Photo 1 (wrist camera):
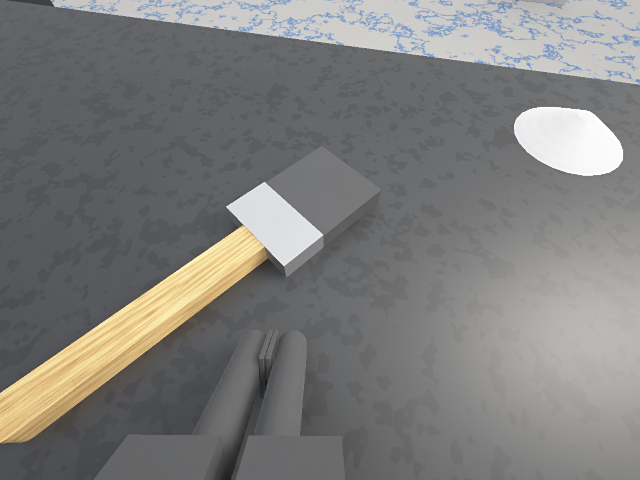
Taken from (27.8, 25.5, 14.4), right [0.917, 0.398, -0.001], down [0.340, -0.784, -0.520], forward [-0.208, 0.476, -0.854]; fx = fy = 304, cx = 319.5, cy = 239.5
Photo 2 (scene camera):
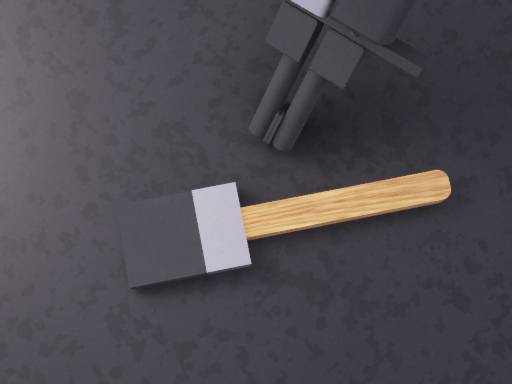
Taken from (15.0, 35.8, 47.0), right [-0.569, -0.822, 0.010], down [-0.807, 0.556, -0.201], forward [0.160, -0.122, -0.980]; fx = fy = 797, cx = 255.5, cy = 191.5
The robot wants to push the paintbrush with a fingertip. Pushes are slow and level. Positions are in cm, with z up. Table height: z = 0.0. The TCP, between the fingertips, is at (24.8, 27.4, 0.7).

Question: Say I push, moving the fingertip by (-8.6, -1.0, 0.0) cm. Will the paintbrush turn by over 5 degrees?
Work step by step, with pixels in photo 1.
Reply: The push goes from (274, 347) to (105, 292).
In photo 1, it goes mostly left.
The center of mass is at (248, 246).
The push's line passes below the center of mass.
Pushing left, below the center of mass, turns it clockwise.
Answer: Yes.

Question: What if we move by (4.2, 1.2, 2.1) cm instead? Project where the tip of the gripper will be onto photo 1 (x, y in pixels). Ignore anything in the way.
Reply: (383, 349)

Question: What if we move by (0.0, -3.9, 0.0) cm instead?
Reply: (224, 447)
